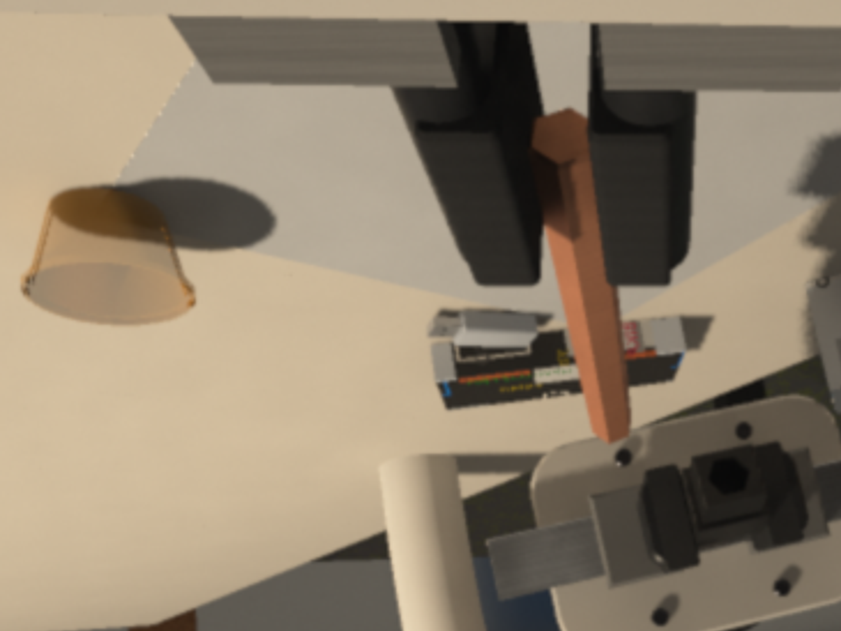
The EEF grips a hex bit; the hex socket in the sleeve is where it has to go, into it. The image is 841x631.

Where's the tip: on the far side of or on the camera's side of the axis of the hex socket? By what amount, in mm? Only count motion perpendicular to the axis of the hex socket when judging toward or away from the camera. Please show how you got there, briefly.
Tip at (612, 425), hex socket at (729, 475)
Gap along the axis ≈ 1.3 mm
Pushed straight in, it lands at (612, 428)
Its miss has a component of 45.9 px away from the camera
Scale that way ≈ 4.88 px/mm
Offset = 45.9 / 4.88 = 9.4 mm
=> Far side, 9.4 mm
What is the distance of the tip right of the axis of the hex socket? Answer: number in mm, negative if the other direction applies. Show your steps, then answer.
Tip at (612, 425), hex socket at (729, 475)
Gap along the axis ≈ 1.3 mm
Pushed straight in, it lands at (612, 428)
Its miss has a component of 116.7 px left
Scale that way ≈ 5.19 px/mm
Offset = 116.7 / 5.19 = 22.5 mm
=> -22.5
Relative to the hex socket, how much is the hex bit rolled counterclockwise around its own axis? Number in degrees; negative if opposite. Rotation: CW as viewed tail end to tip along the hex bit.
10
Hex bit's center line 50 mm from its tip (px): (589, 290)
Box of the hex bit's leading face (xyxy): [595, 409, 628, 441]
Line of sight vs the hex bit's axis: 22°
